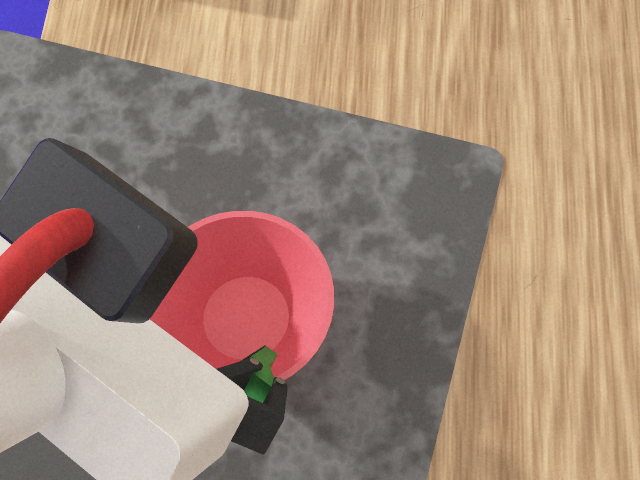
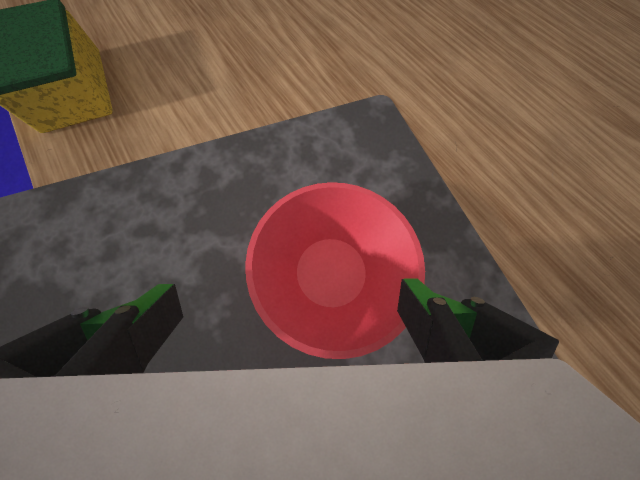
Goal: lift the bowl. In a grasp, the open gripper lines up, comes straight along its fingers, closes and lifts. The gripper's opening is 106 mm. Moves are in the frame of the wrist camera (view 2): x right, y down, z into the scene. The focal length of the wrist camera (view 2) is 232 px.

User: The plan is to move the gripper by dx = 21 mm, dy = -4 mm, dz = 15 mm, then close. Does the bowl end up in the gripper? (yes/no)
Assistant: yes

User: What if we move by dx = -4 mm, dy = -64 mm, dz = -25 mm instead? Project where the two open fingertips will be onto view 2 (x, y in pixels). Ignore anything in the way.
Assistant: (127, 145) and (412, 145)
